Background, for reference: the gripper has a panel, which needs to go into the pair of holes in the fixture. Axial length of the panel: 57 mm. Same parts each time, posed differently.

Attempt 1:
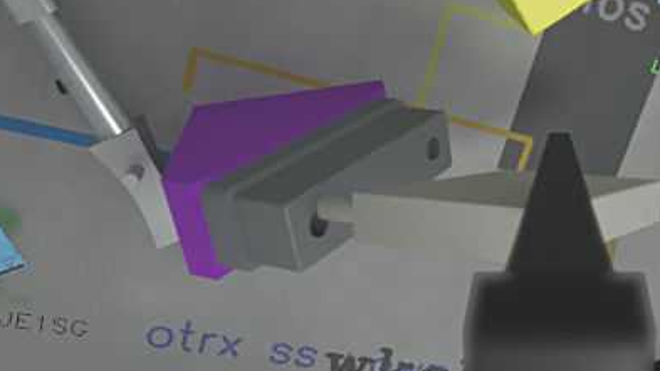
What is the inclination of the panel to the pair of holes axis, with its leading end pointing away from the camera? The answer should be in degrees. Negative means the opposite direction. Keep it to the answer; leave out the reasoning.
4.1

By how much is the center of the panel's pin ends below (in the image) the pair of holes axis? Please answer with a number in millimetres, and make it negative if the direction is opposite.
3

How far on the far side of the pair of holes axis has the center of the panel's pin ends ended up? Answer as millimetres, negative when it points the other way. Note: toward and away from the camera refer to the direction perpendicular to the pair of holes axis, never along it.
2

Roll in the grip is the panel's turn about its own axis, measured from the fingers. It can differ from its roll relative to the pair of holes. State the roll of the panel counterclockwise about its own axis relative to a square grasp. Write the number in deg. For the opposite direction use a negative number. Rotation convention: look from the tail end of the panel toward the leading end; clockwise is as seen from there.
-14.8
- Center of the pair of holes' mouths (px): x=381, y=182

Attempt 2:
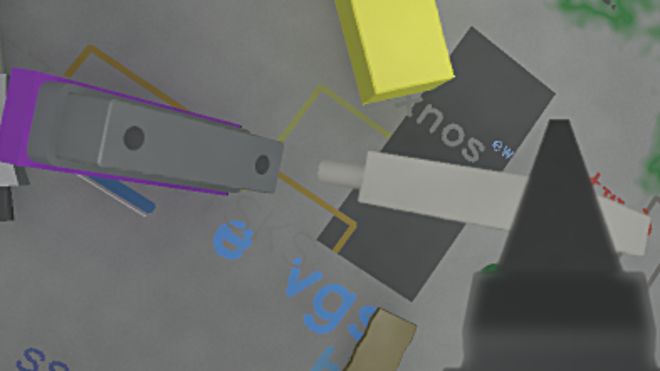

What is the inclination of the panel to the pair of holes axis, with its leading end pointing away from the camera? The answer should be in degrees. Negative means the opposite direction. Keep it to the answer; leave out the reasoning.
0.0

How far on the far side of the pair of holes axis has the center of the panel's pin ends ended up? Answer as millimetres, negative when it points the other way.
-8

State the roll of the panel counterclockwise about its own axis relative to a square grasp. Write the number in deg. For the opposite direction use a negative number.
-29.2
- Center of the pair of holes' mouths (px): x=204, y=152

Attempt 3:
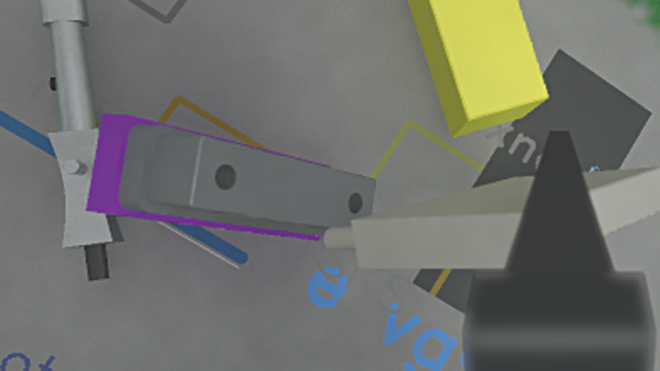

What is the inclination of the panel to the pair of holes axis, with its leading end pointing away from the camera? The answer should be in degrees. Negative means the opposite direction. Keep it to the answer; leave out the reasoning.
6.8

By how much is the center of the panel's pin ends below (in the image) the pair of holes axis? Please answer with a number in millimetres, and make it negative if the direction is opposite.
4

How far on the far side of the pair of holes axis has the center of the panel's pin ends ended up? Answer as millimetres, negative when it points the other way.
4

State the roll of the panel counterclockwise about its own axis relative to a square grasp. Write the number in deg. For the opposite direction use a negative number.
-10.8
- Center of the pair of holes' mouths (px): x=297, y=191

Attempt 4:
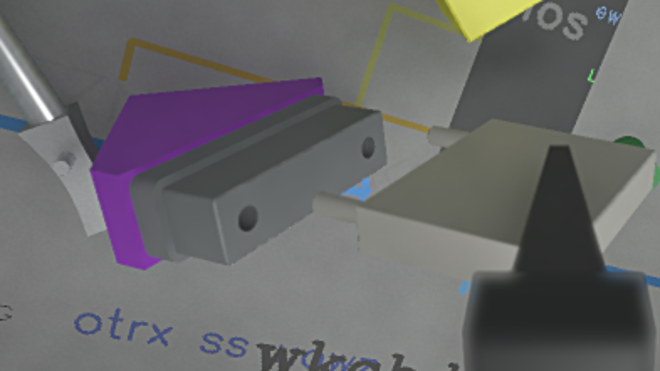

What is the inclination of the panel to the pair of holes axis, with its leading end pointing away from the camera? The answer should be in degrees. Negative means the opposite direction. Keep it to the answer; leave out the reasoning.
-1.6

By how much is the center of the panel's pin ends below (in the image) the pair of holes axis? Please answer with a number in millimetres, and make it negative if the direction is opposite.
-6

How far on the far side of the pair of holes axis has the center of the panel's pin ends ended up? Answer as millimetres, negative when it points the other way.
-3

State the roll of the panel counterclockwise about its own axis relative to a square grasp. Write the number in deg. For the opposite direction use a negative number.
0.0
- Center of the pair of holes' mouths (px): x=314, y=179

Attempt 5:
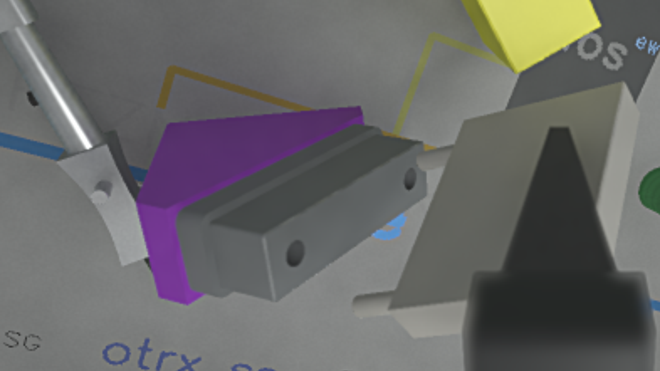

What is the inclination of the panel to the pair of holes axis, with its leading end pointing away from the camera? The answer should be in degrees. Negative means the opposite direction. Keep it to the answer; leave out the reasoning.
7.5

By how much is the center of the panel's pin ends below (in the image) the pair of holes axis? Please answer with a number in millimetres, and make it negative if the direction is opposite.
2

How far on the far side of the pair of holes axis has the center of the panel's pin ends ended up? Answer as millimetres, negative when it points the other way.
1

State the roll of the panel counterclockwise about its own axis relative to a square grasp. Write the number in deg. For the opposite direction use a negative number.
24.6
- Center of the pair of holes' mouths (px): x=358, y=212

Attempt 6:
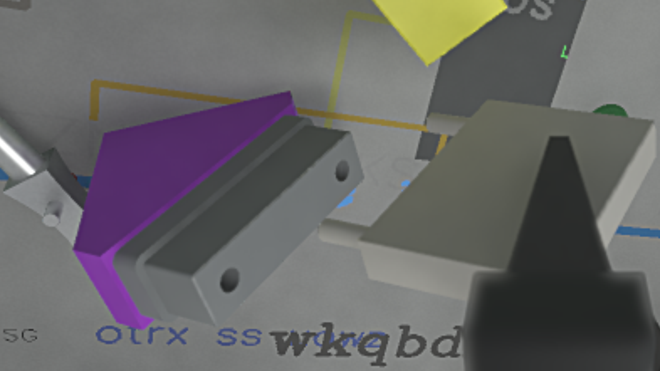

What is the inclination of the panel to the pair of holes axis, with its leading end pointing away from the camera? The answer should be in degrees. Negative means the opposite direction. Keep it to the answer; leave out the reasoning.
0.0

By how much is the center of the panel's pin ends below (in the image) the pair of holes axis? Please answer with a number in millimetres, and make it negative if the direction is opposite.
-16

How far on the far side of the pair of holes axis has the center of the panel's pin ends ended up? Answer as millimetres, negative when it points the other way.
-6

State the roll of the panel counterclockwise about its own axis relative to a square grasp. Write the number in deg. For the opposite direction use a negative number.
12.8
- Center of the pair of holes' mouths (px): x=290, y=221

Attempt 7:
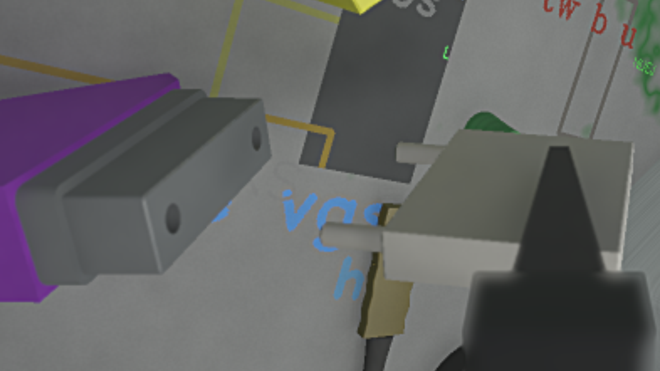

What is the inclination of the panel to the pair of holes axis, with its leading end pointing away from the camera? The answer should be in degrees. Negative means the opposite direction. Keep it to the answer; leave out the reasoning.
5.8

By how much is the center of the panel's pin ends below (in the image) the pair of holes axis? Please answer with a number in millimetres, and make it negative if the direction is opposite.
3

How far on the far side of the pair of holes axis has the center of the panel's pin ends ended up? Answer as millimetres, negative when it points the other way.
1

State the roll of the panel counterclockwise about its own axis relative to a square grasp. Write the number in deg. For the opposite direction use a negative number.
-0.1
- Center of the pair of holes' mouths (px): x=219, y=173
